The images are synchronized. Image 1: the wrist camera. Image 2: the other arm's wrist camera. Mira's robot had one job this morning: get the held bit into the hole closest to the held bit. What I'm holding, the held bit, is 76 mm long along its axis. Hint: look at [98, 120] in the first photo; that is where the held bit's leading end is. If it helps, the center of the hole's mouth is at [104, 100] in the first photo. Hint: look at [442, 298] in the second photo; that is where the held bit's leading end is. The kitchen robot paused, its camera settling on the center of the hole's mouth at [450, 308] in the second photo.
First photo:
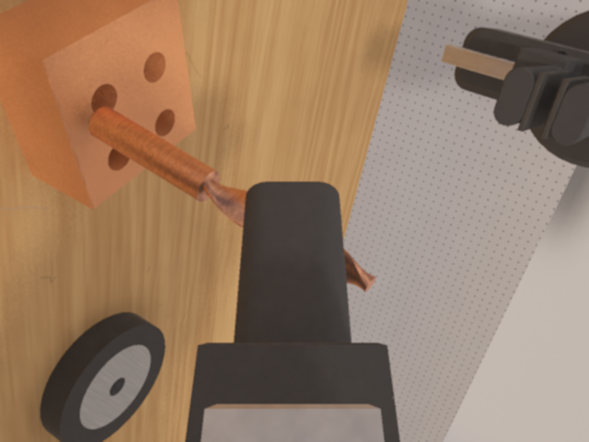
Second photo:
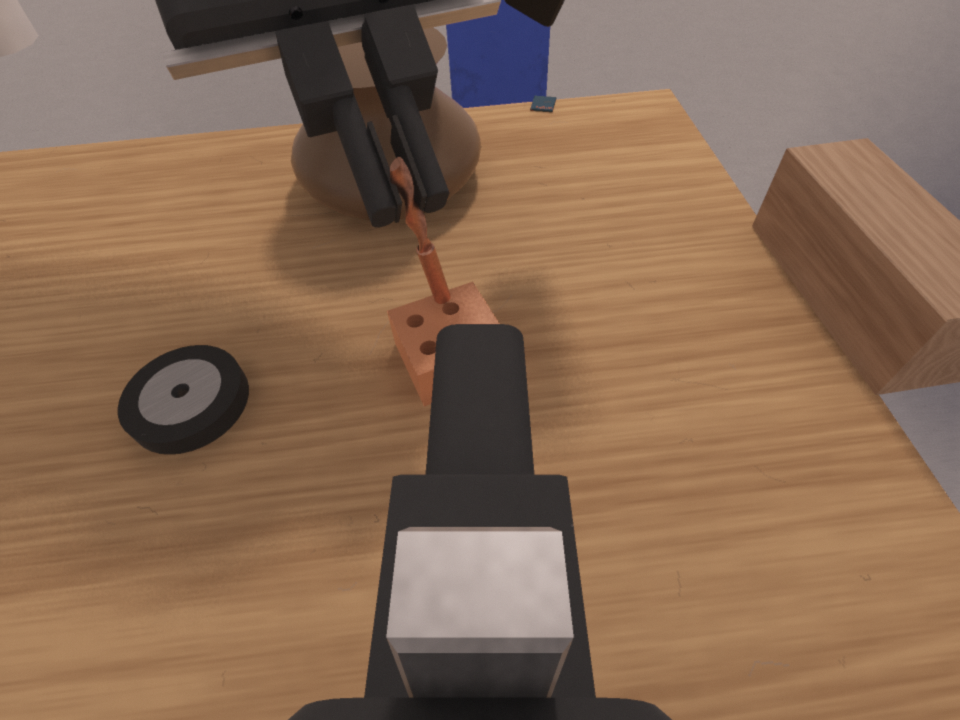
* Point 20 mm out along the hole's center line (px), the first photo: [165, 128]
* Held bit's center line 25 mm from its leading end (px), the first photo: [179, 168]
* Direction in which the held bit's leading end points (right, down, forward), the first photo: [-0.83, -0.50, 0.26]
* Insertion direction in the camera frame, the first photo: [-0.83, -0.41, 0.38]
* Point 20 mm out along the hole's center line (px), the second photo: [446, 277]
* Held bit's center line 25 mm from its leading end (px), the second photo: [430, 262]
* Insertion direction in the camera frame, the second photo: [0.04, 0.61, 0.79]
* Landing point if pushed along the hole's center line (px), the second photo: [443, 302]
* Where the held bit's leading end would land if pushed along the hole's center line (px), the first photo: [90, 116]

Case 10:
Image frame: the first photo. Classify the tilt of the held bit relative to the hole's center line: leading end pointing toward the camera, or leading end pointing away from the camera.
Toward

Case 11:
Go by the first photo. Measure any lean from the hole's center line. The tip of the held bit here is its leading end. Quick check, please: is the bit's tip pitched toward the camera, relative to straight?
Yes

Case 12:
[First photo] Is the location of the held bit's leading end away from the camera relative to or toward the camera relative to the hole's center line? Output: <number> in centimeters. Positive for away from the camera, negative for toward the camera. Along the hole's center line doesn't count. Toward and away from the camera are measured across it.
-0.2

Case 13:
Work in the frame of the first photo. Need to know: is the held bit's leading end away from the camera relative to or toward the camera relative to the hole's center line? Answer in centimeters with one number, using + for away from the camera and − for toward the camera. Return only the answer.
-0.2

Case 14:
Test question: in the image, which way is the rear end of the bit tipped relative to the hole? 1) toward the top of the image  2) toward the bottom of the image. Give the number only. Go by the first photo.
2

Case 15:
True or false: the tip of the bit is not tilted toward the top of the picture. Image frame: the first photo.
False

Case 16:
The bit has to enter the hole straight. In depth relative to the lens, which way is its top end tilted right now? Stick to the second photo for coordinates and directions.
Toward the lens

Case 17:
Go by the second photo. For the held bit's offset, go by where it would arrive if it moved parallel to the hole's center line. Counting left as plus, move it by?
-3 mm
